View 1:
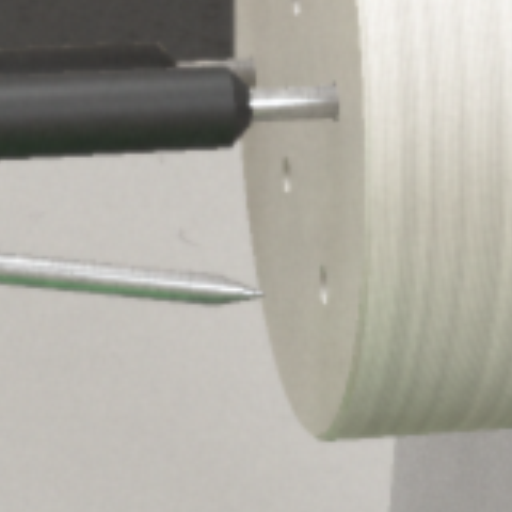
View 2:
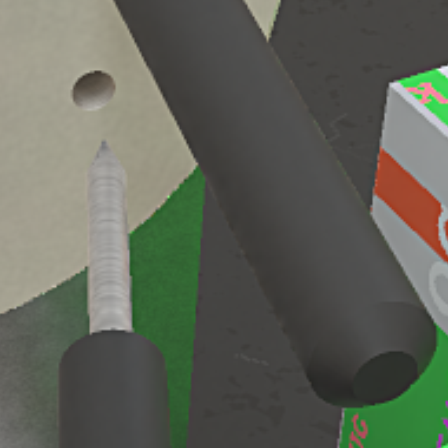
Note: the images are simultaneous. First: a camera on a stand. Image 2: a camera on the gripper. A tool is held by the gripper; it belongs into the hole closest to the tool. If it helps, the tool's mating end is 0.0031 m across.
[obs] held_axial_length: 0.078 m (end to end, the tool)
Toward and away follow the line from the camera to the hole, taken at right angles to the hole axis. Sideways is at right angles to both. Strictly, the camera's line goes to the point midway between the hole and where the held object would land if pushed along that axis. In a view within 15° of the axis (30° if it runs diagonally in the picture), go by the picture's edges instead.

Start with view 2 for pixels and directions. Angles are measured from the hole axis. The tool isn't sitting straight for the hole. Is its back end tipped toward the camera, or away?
Toward
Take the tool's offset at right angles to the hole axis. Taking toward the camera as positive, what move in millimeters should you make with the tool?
0.8 mm
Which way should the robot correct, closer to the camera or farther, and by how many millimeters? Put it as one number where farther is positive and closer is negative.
-0.8 mm
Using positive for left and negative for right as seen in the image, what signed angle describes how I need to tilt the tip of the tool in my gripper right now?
12.7°
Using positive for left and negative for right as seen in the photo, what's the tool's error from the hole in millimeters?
+0.9 mm
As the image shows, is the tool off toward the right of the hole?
No
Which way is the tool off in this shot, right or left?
It's off to the left.
